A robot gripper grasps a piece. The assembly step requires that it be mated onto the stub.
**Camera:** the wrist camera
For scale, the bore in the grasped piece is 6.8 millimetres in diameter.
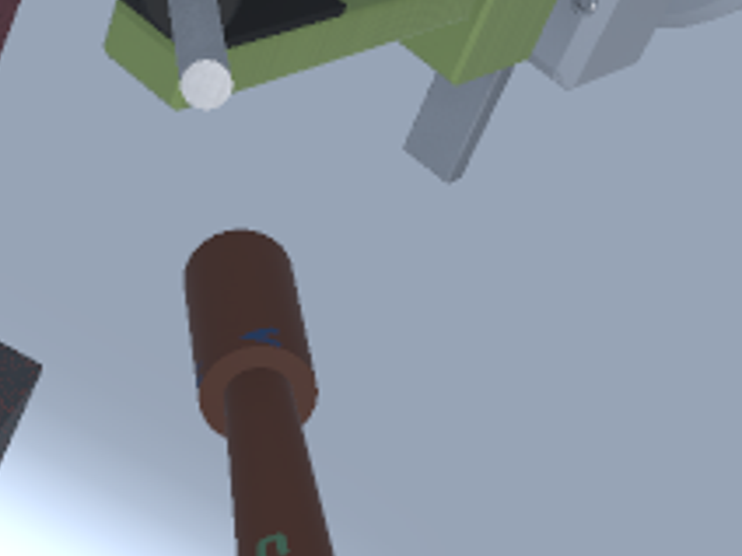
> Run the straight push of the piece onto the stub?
Yes. It's lined up and straight, so push it straight on.
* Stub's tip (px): (206, 85)
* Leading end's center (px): (238, 277)
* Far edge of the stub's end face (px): (210, 109)
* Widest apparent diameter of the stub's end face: 52 px
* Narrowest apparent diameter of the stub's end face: 49 px
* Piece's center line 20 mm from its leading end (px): (257, 389)
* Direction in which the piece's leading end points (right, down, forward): [-0.13, -0.72, 0.68]
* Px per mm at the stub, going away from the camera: 7.8
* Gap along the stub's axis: 43 mm
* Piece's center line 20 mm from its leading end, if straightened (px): (256, 389)
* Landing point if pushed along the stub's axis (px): (206, 85)
